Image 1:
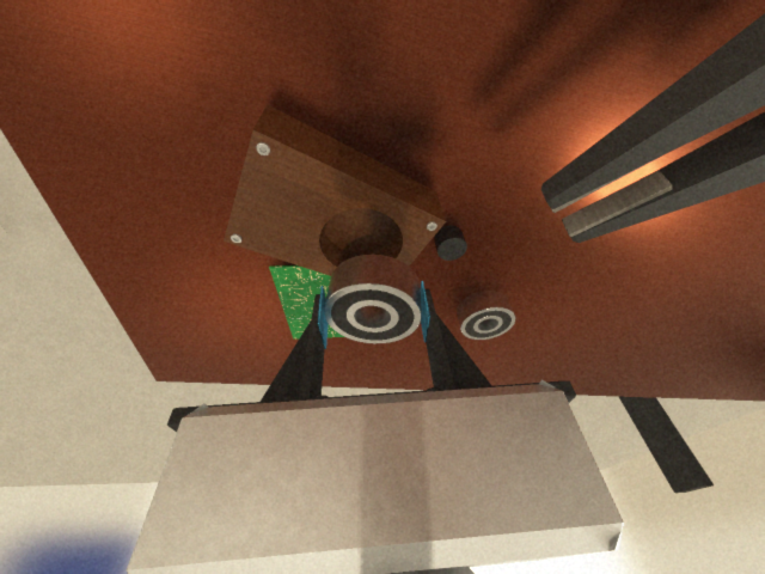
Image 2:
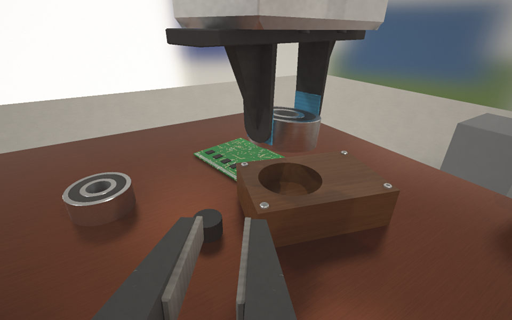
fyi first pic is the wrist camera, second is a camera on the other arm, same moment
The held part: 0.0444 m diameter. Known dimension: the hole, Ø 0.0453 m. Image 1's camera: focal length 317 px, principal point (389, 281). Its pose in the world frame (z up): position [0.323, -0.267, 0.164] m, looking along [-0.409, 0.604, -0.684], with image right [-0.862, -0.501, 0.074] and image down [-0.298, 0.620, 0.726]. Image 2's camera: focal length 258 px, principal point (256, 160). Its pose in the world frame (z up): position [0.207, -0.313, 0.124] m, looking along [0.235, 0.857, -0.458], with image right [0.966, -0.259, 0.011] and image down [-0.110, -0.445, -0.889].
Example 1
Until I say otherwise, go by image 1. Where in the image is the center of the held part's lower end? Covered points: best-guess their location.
(375, 287)

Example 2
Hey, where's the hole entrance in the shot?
(361, 243)

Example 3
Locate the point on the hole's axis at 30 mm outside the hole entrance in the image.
(362, 283)

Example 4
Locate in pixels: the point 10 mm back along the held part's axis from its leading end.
(373, 303)

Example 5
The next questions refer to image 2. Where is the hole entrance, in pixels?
(289, 177)

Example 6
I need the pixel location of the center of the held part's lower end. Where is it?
(281, 140)

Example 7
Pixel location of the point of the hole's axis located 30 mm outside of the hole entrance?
(293, 138)

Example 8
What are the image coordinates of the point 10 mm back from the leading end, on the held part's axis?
(283, 125)

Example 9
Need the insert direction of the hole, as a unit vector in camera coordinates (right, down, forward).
[-0.01, 0.89, 0.46]

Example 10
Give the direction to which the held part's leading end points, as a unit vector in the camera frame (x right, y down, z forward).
[-0.09, 0.92, 0.39]

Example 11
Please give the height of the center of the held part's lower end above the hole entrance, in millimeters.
29.0

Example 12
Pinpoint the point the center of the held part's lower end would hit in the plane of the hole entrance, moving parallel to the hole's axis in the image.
(279, 178)

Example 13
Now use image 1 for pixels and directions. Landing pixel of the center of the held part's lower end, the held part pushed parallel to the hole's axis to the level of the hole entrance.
(373, 249)

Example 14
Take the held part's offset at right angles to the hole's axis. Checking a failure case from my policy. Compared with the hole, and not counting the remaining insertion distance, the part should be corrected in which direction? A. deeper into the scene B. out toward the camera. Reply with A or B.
B

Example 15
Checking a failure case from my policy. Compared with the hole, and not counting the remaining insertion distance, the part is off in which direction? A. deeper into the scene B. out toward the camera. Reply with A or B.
A

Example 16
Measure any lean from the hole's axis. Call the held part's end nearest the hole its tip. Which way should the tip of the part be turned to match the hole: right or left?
Left

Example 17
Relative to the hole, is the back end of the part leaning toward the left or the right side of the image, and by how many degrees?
Toward the left side, 6 degrees

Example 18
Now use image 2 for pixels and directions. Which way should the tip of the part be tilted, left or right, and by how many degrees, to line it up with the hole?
Right, 4 degrees

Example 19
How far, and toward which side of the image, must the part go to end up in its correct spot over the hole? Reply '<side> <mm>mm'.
right 7.2mm

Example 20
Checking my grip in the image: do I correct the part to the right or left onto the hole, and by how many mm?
Right, 7.2 mm
